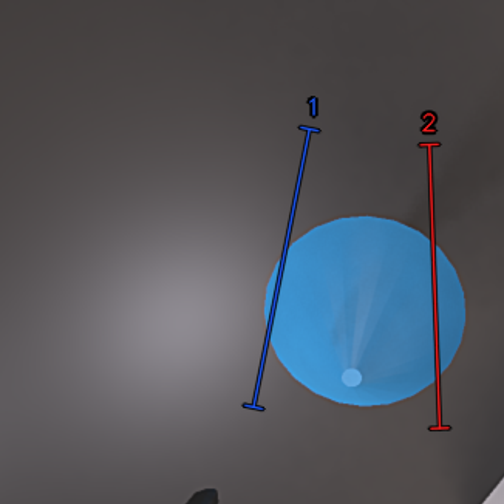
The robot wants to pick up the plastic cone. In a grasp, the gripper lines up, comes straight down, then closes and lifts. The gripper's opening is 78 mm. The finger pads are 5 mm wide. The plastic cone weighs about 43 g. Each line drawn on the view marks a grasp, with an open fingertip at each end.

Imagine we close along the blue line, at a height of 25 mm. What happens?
The fingers miss it, and close on air.
